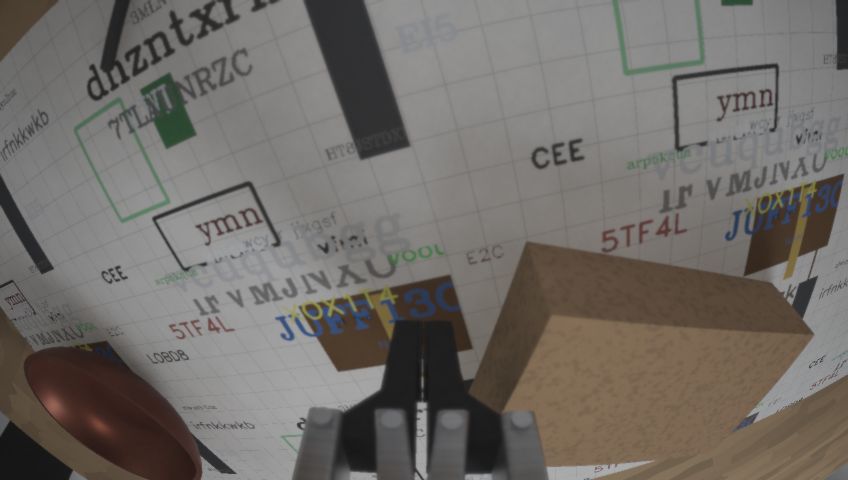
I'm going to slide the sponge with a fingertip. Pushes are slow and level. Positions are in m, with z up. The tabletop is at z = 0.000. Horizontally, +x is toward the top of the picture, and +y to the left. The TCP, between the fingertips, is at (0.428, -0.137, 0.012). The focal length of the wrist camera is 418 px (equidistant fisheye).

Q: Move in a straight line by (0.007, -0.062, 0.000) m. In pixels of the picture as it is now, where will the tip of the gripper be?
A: (628, 319)

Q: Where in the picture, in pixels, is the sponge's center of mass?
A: (645, 374)

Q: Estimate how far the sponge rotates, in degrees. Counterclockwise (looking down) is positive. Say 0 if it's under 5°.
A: -16
